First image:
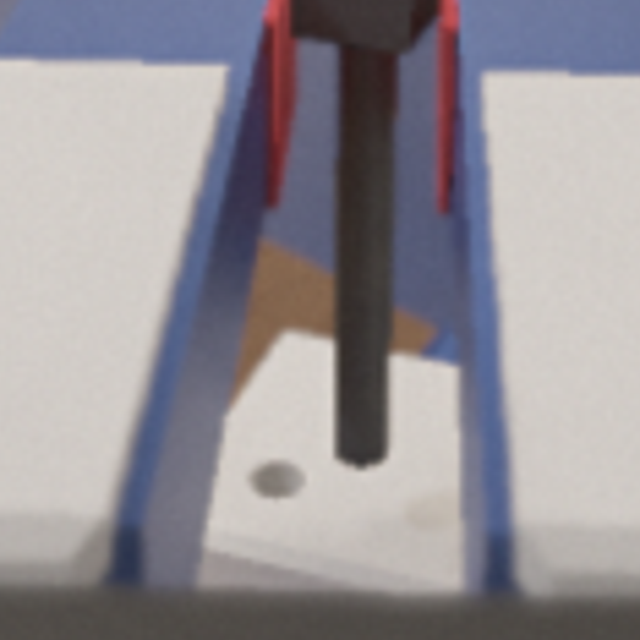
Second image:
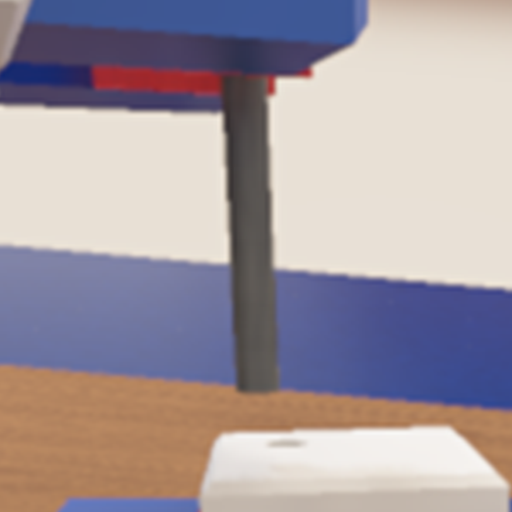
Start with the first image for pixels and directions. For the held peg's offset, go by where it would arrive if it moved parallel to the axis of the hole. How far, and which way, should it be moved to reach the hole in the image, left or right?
6.1 mm left
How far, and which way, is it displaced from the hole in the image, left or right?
6.1 mm right
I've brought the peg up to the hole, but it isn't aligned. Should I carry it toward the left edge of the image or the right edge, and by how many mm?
The left edge, 6.1 mm
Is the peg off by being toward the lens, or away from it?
Toward the lens, 4.9 mm.
